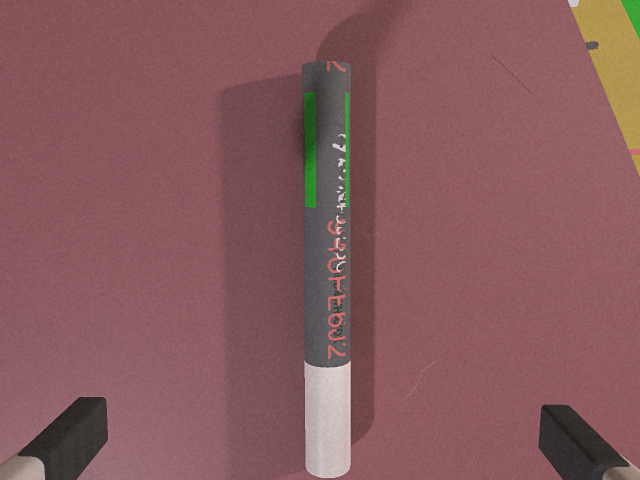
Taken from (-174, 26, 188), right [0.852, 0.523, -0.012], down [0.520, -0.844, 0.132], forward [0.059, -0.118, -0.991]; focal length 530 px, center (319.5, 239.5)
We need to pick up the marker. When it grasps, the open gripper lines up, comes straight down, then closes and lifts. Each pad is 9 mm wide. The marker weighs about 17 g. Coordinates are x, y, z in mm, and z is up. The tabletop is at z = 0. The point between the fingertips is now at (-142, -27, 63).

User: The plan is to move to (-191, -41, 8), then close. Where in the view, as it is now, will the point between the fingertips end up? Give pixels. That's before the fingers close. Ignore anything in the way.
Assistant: (184, 308)

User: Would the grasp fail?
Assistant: Yes.
